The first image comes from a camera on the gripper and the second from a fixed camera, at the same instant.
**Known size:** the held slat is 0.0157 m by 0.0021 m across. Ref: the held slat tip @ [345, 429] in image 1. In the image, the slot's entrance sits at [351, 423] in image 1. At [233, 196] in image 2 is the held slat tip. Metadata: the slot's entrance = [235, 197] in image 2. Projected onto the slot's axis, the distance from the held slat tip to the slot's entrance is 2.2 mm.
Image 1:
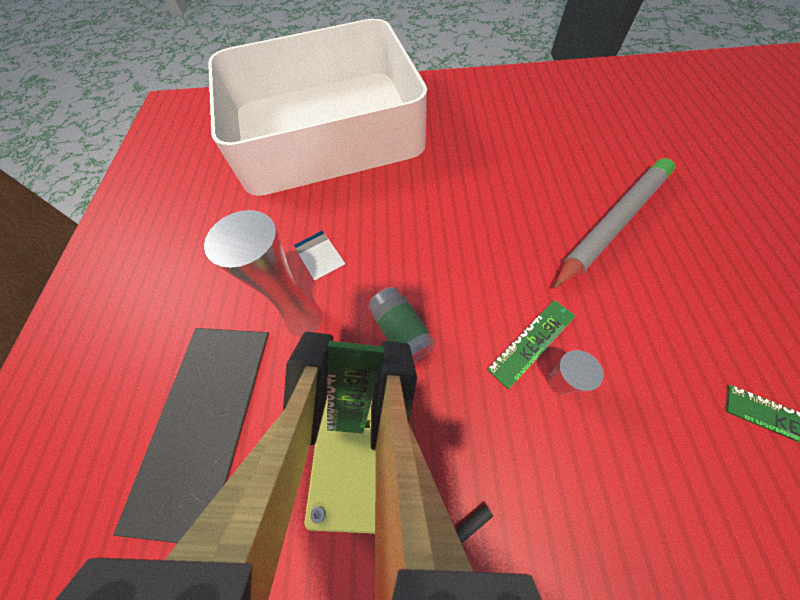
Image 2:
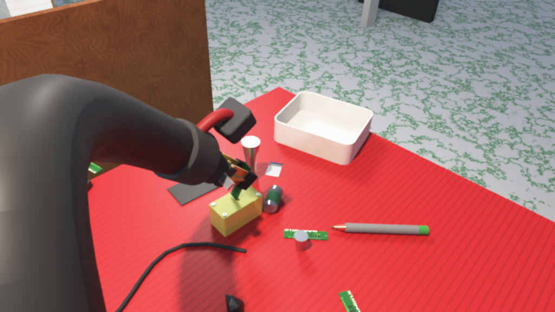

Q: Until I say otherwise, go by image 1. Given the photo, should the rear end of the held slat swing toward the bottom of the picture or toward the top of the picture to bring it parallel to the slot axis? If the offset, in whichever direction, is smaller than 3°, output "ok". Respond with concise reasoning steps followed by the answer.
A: Tip at [345, 429]
50 mm back along its center line: [353, 373]
If it were straight, that would be at [311, 413]
The difference has a component of 41.7 px toward the top of the picture
At about 3.32 px/mm, that's 41.7 / 3.32 = 12.6 mm
Its rear end leans asin(12.6 / 50) = 15° that way, so its tip points toward the bottom of the picture
Final answer: Down
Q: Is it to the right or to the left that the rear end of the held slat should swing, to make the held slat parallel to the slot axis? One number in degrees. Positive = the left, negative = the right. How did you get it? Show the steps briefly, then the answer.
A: Tip at [345, 429]
50 mm back along its center line: [353, 373]
If it were straight, that would be at [311, 413]
The difference has a component of 35.1 px to the right
At about 3.2 px/mm, that's 35.1 / 3.2 = 11.0 mm
Its rear end leans asin(11.0 / 50) = 13° that way, so its tip points to the left
Final answer: 13
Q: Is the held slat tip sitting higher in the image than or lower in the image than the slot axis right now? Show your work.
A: Tip at [345, 429], slot at [351, 423]
Gap along the axis ≈ 2.2 mm
Pushed straight in, it lands at [346, 430]
Its miss has a component of 6.9 px toward the bottom of the picture
Scale that way ≈ 2.42 px/mm
Offset = 6.9 / 2.42 = 2.9 mm
Final answer: Lower
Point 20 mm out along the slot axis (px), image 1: [341, 417]
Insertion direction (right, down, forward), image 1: [0.05, 0.46, 0.89]
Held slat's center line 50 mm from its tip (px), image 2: [244, 172]
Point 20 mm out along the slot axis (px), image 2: [235, 187]
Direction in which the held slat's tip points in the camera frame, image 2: [-0.36, 0.74, 0.57]
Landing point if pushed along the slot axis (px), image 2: [233, 197]
